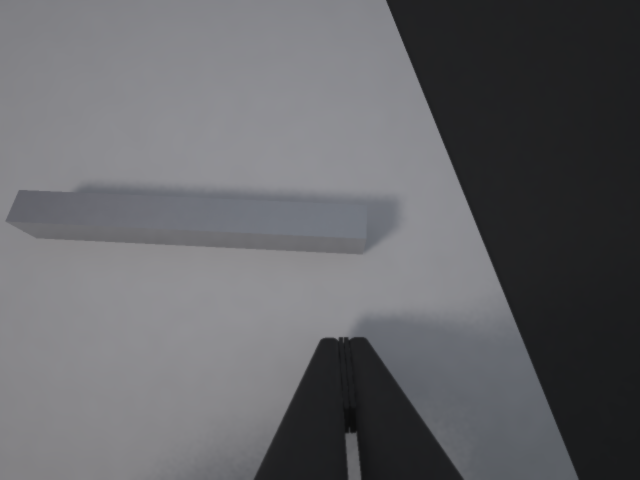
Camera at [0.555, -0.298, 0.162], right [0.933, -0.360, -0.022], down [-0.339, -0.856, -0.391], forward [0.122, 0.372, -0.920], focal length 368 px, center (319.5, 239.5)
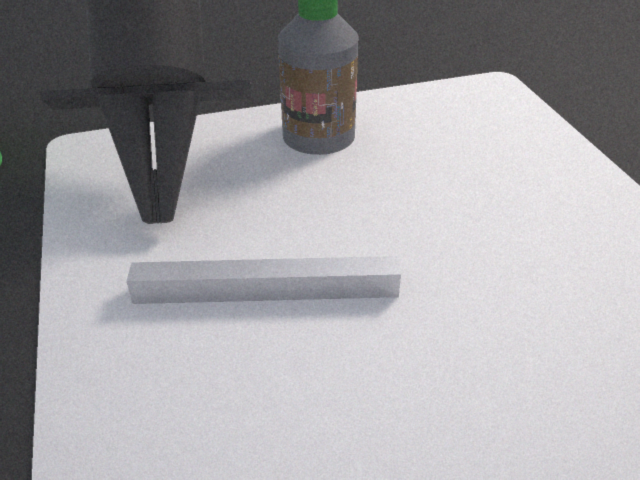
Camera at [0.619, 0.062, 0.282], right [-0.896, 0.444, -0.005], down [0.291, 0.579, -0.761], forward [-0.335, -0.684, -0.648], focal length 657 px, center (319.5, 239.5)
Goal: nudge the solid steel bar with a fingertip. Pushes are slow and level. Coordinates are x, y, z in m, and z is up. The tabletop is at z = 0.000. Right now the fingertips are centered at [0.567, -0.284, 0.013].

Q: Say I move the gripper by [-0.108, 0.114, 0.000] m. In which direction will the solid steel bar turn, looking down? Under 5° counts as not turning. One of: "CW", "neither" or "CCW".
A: CW

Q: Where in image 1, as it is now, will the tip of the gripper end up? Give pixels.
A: [37, 200]

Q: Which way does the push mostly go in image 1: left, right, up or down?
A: left

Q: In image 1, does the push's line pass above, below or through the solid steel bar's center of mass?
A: Below it

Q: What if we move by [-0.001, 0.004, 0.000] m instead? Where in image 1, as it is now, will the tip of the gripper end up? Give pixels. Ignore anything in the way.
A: [336, 338]

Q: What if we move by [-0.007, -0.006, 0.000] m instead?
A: [332, 371]

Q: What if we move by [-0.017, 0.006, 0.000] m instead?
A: [296, 349]
